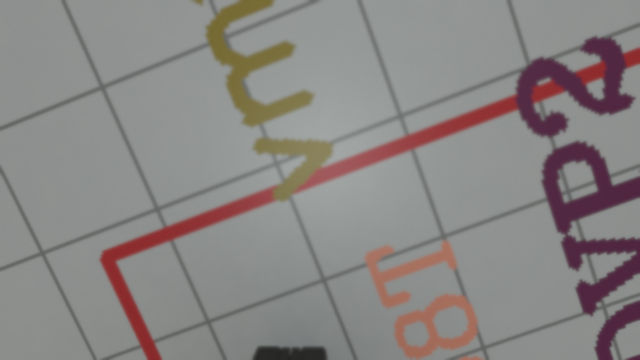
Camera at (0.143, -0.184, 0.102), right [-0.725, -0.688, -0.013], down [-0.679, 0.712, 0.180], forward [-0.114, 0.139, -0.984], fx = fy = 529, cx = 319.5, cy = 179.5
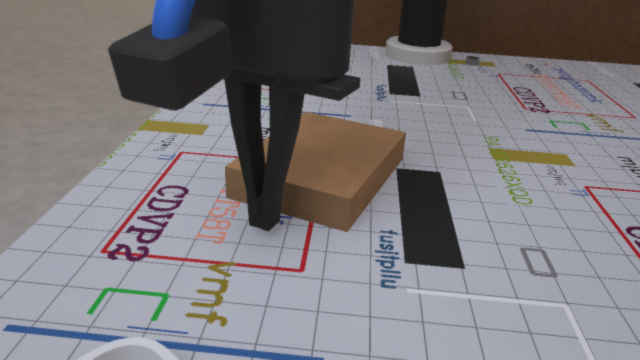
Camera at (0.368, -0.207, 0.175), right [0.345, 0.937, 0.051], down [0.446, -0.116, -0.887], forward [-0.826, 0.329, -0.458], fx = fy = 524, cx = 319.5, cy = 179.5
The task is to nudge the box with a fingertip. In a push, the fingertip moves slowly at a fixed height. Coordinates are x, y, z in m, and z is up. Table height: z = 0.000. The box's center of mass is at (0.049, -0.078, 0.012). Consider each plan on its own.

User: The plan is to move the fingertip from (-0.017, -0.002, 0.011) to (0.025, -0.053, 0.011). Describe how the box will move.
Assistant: It slides along with almost no turn.

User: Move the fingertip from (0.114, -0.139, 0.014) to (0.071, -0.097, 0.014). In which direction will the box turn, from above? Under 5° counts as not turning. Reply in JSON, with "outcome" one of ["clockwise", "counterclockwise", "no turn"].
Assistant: {"outcome": "no turn"}

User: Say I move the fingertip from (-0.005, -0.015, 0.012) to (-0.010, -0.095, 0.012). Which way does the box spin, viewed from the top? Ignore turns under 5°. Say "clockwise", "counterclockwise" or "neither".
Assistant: counterclockwise

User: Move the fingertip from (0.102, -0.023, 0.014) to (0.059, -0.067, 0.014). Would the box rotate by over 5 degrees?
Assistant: No

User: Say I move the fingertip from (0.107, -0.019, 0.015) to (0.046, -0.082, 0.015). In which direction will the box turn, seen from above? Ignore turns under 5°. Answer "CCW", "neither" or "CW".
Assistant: neither

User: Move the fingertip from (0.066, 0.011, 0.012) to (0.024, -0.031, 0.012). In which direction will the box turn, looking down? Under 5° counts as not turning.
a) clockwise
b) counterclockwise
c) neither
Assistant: b

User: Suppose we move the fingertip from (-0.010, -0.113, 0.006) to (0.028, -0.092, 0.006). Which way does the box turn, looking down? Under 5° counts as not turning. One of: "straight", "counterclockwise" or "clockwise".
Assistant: straight
